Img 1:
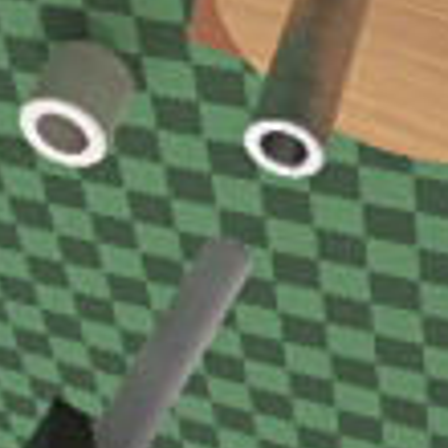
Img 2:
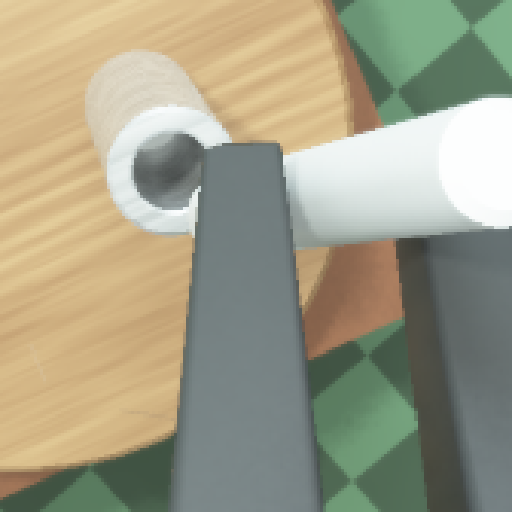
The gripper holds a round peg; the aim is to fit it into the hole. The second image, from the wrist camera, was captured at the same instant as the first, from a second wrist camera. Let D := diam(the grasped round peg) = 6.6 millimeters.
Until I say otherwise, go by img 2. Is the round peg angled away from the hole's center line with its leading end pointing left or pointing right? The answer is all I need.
left
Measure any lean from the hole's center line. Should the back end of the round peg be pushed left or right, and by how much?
Left, 6°
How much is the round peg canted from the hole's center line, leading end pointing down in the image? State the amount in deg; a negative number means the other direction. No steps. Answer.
+15
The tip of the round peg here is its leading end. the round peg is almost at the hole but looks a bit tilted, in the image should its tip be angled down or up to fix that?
its tip should be angled up.
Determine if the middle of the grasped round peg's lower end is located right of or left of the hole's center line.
right
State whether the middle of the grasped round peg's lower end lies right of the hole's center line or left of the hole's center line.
right
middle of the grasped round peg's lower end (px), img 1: (232, 248)
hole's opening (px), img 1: (283, 149)
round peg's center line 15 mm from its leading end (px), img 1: (174, 346)
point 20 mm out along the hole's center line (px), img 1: (245, 265)
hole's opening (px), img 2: (173, 172)
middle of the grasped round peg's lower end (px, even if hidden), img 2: (225, 216)
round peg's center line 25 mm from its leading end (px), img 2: (308, 199)
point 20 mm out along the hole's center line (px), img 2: (196, 221)
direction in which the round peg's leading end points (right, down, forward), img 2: [-0.22, -0.01, 0.98]
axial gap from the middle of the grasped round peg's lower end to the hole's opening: 18.9 mm
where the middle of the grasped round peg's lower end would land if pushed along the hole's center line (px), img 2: (200, 170)
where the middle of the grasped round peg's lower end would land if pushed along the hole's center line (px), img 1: (269, 139)
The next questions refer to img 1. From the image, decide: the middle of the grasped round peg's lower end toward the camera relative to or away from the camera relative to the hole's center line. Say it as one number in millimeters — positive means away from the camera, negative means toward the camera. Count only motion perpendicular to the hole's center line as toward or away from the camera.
-0.8
